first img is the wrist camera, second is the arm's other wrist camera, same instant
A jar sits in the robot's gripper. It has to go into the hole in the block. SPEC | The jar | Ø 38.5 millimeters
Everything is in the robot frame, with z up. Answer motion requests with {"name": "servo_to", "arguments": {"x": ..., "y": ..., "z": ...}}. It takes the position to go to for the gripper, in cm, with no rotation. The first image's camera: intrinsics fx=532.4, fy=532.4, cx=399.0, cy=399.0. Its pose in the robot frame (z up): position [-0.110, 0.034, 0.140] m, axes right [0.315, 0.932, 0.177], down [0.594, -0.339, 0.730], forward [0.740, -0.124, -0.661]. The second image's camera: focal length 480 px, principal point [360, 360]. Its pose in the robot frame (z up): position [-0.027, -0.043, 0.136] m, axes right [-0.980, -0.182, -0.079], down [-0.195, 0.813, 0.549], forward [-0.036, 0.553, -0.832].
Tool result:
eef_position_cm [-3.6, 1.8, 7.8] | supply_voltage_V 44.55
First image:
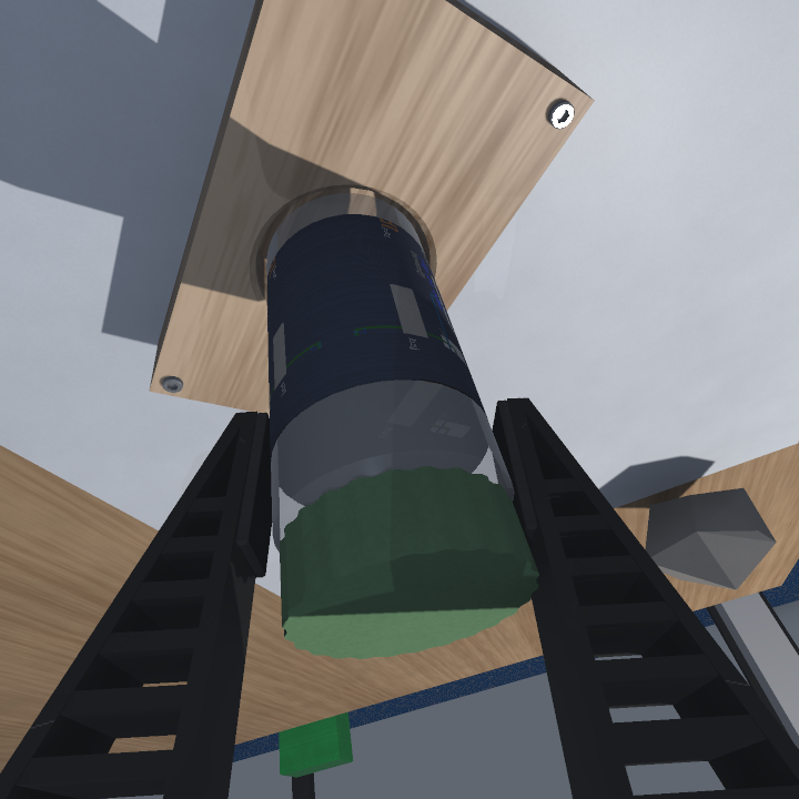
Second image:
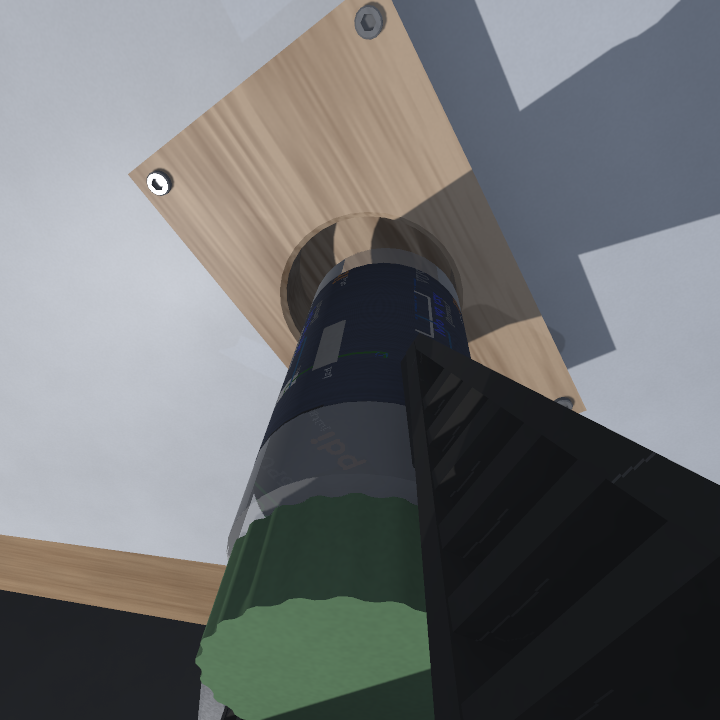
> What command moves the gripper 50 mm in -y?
{"name": "servo_to", "arguments": {"x": -3.6, "y": -3.2, "z": 7.8}}

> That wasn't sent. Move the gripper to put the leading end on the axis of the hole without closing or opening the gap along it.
{"name": "servo_to", "arguments": {"x": -3.1, "y": 1.6, "z": 7.8}}
